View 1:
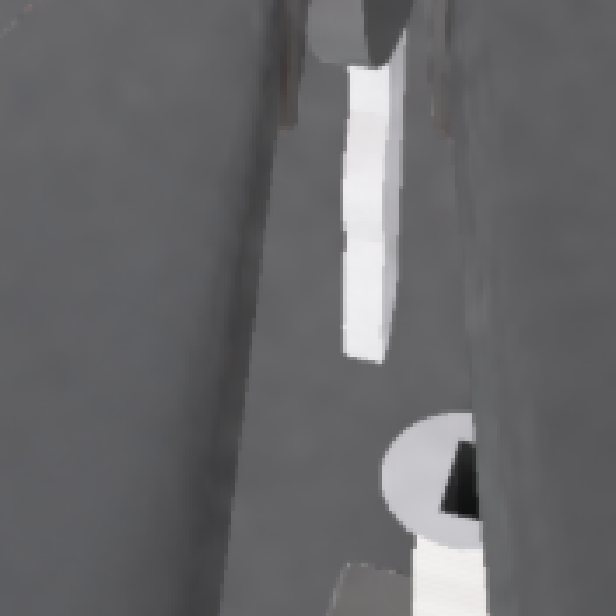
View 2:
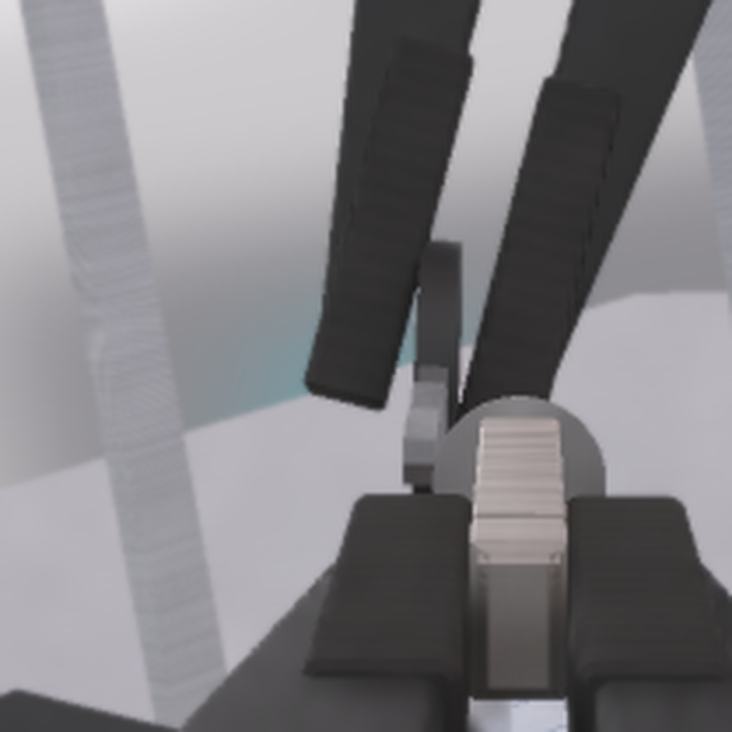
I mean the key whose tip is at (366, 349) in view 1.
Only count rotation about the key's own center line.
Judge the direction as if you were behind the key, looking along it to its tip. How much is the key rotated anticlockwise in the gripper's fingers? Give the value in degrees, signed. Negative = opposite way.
-12
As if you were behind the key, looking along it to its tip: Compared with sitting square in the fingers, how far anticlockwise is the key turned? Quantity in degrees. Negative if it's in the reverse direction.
-12
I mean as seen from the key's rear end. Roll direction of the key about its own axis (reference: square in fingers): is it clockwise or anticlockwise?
Clockwise
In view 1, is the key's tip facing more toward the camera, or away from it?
Away
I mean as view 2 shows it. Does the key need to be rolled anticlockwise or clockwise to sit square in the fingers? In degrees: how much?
Clockwise, 12 deg
